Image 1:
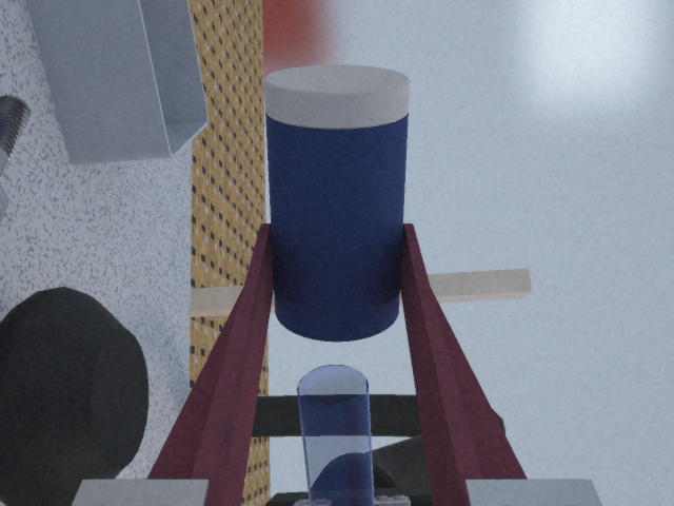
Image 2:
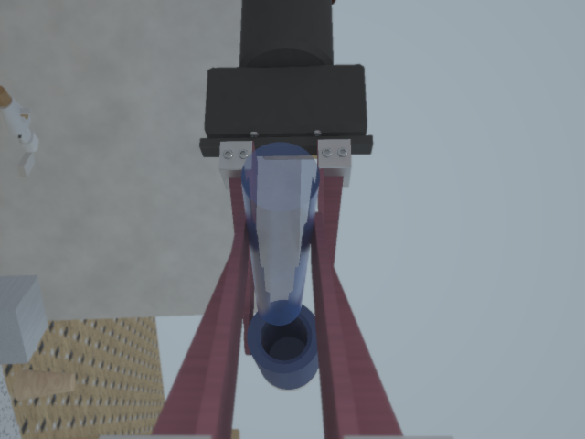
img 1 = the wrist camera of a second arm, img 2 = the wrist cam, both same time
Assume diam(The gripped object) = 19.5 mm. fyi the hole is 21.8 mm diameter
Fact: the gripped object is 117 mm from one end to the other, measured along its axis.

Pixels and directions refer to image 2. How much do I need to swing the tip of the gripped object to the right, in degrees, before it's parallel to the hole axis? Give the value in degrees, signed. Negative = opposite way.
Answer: +4

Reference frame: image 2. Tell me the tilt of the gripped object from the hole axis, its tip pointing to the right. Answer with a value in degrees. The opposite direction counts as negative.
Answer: -4

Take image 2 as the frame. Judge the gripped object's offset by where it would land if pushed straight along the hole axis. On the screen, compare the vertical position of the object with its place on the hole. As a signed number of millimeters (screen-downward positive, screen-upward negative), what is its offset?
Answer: -9.8 mm

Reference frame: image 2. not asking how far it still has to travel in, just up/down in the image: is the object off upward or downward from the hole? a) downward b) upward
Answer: b

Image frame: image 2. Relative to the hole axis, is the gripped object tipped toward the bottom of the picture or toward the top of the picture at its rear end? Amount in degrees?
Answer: 0 deg

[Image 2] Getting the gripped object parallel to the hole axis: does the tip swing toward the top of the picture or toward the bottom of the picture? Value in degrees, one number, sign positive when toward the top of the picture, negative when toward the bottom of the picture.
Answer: 0

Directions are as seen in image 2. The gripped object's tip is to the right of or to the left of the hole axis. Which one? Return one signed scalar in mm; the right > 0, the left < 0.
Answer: -1.2
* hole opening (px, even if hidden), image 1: x=337, y=307
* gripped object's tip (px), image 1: x=332, y=383
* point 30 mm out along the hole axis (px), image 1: x=337, y=396
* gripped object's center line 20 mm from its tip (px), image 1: x=337, y=440
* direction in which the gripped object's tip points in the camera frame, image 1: [-0.06, -0.90, -0.43]
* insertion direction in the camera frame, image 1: [0.00, -0.90, -0.43]
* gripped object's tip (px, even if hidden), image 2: x=279, y=304
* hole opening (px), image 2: x=283, y=335
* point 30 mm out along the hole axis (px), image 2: x=280, y=319
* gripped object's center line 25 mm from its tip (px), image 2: x=279, y=287
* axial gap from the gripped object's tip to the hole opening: 18.0 mm
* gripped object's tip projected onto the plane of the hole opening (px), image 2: x=281, y=314
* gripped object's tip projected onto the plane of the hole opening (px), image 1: x=332, y=326

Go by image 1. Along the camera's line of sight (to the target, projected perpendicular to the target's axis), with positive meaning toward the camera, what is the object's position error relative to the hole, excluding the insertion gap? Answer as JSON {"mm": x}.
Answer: {"mm": 9.8}
